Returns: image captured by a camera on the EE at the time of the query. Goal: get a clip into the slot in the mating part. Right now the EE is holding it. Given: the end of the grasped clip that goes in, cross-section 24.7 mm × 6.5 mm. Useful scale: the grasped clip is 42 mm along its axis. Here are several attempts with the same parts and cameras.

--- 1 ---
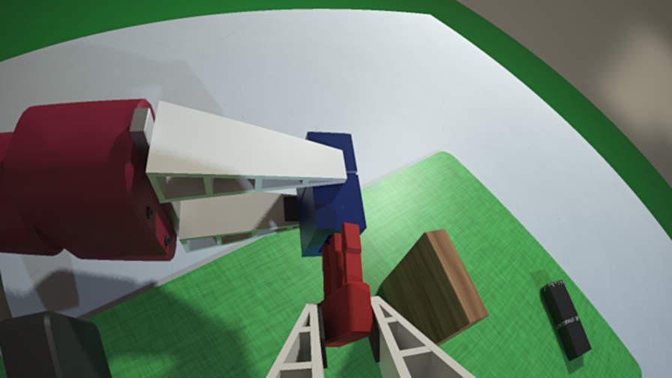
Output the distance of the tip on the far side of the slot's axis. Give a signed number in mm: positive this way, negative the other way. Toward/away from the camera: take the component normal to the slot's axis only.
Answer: -17
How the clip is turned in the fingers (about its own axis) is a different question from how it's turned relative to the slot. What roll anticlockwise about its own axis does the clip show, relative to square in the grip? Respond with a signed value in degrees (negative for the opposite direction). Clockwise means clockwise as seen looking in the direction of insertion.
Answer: -22
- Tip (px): (339, 236)

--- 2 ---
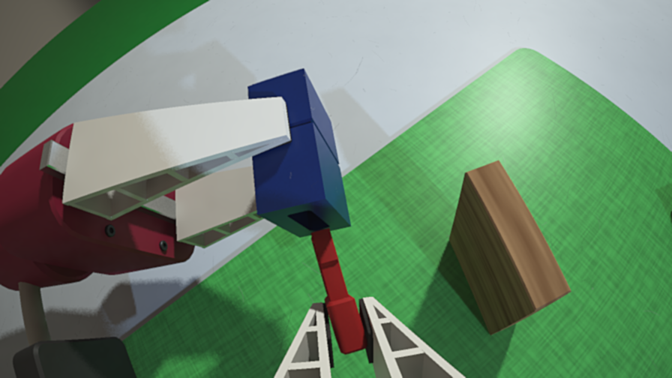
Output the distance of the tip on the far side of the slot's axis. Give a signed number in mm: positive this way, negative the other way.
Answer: 11
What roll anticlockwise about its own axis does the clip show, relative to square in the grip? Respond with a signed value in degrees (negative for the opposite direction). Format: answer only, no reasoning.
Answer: -1
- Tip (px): (319, 233)

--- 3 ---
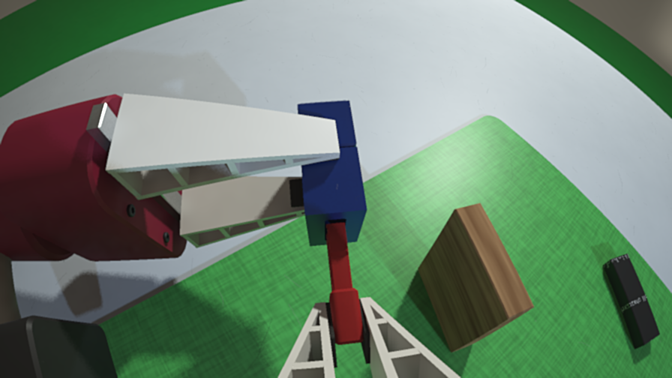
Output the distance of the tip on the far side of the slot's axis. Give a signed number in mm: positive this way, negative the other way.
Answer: 0
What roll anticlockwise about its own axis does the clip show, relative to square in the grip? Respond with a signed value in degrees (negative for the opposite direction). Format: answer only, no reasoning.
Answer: 0
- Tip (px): (334, 232)

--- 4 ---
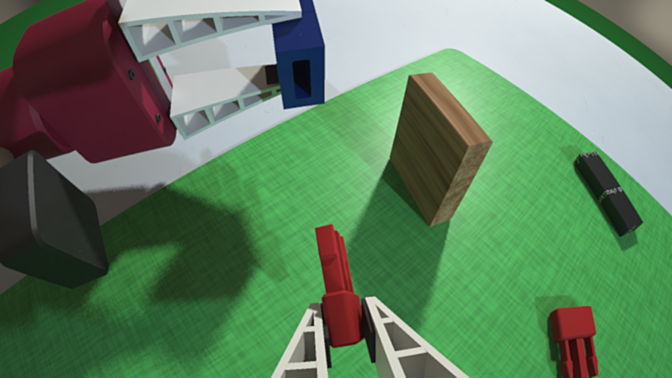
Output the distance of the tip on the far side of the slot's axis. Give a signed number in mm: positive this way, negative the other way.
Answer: 9
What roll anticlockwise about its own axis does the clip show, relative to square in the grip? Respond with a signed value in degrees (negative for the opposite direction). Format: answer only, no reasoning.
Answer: 14
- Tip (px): (330, 232)

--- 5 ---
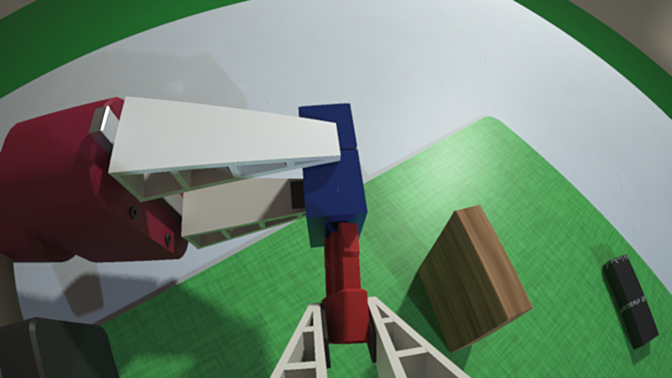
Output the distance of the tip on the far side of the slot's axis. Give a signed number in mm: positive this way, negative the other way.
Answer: -1
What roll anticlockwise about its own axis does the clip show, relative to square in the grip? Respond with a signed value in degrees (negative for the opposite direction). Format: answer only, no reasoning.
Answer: -15
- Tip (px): (339, 232)

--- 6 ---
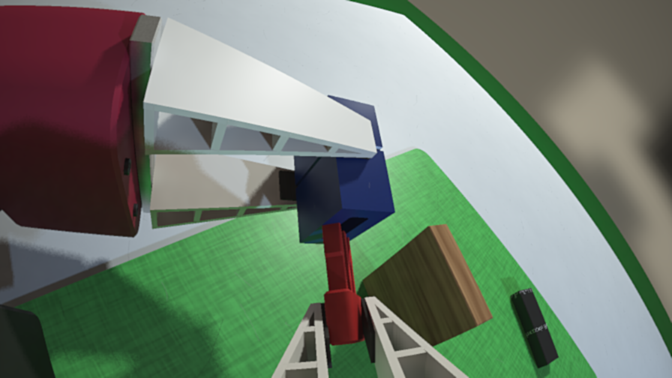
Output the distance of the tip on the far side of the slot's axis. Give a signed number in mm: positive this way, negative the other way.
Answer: 2
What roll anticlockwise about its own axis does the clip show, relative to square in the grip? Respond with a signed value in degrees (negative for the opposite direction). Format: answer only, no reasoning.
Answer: 13
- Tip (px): (336, 232)

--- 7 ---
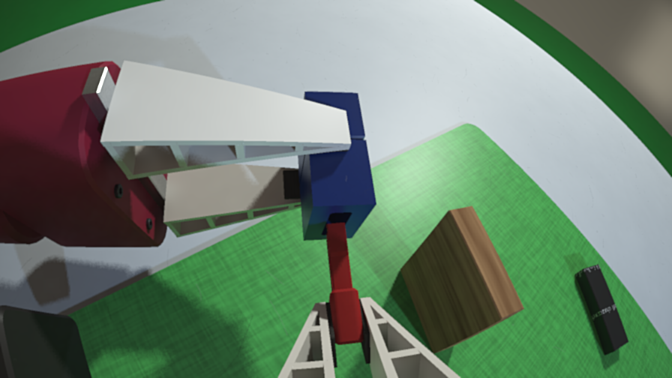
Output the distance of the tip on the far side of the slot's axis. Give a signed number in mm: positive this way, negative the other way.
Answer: 5
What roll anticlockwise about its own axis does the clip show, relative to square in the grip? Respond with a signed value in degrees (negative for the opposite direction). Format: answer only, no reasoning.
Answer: 0
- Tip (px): (334, 232)

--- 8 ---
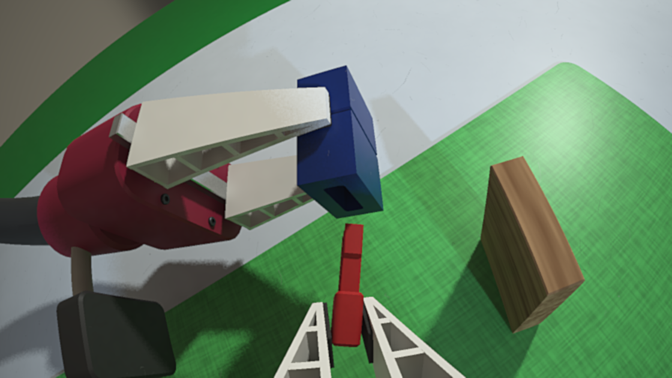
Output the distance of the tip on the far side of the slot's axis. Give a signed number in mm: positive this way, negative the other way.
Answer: 7
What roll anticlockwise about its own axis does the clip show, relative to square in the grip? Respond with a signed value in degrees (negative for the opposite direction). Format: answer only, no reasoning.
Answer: 0
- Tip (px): (352, 231)
